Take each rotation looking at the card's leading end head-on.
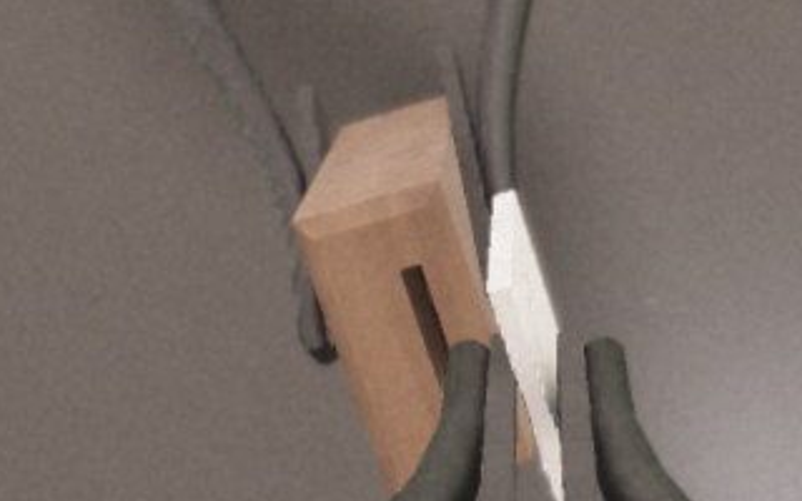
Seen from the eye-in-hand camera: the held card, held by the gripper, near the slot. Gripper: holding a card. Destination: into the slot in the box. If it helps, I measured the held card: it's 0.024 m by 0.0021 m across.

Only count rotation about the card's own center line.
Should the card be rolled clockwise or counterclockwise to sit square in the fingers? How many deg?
Counterclockwise, 16°
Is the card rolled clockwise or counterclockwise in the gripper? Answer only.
Clockwise
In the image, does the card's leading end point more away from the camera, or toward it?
Away
